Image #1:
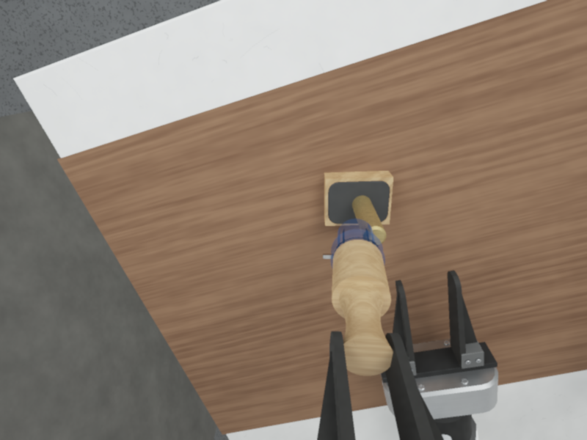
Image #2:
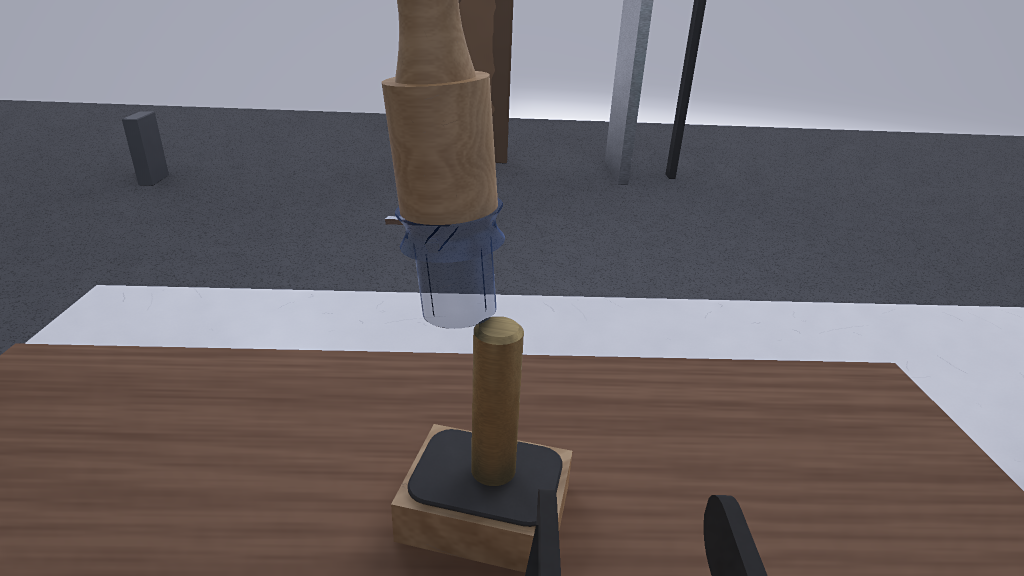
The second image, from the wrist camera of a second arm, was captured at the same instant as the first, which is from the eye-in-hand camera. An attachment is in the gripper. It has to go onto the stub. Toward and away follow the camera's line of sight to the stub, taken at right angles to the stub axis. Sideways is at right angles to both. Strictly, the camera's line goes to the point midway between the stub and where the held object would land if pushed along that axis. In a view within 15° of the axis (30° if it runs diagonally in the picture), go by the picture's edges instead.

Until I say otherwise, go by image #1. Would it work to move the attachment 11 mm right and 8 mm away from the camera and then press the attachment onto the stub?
No. Tilt the attachment's tail end 5 degrees right, pivoting on its leading end. Then make that move, and slide it straight on.
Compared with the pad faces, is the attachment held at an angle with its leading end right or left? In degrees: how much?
Right, 6 degrees
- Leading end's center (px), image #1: [355, 234]
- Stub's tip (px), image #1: [375, 237]
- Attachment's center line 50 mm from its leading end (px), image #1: [359, 279]
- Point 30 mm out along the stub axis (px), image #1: [385, 262]
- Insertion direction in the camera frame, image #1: [0.02, -0.42, 0.91]
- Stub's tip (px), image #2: [498, 326]
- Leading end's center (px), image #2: [459, 310]
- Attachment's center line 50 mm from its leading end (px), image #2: [442, 145]
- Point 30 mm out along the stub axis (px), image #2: [502, 231]
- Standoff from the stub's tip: 1 mm
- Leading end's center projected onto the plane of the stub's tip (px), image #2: [459, 313]
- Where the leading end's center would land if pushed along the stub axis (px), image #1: [355, 233]
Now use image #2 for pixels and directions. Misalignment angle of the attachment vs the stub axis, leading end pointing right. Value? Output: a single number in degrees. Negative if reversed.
5
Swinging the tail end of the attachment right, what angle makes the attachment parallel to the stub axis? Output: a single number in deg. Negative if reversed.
5
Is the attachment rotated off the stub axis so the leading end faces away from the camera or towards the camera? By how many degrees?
Towards, 1 degree
